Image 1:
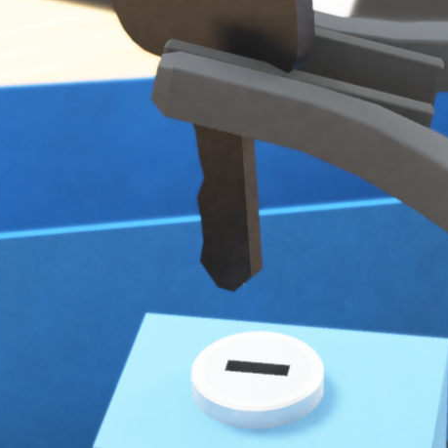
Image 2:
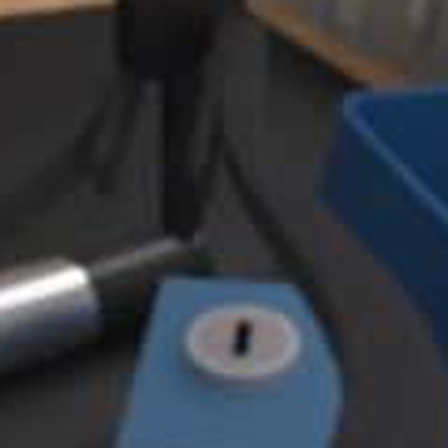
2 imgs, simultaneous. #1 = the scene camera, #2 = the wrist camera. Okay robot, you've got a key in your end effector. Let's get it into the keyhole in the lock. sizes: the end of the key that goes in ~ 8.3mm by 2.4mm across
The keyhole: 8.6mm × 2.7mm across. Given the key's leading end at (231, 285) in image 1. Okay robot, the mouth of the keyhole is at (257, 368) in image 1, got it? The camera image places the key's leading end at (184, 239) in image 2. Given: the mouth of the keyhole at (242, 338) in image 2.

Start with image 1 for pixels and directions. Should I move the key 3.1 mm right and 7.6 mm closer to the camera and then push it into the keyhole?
No. That move goes the wrong way. Tilt the key's back end 2.2 degrees right and 3.3 degrees closer to the camera, pivoting on its leading end. Twist it 25.0 degrees counterclockwise, as seen from its back end. Shift the key 3.1 mm right and 7.6 mm farther from the camera. Then slide it straight in.
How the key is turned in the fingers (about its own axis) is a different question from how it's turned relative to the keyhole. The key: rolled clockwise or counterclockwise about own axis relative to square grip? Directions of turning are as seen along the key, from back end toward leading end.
Clockwise
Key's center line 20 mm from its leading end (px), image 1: (220, 142)
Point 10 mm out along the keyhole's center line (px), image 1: (256, 306)
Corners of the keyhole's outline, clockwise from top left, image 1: (227, 359), (290, 365), (287, 377), (223, 371)
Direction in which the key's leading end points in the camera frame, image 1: [0.03, 0.88, 0.47]
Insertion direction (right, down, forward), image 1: [-0.01, 0.86, 0.52]
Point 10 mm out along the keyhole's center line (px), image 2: (239, 291)
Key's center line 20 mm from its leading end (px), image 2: (184, 125)
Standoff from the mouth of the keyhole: 18.5 mm
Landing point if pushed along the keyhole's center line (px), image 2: (191, 329)
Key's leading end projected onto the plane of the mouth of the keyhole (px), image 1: (234, 403)
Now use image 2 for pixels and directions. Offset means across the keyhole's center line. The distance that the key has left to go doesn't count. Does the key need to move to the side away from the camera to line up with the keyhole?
No
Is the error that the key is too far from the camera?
Yes
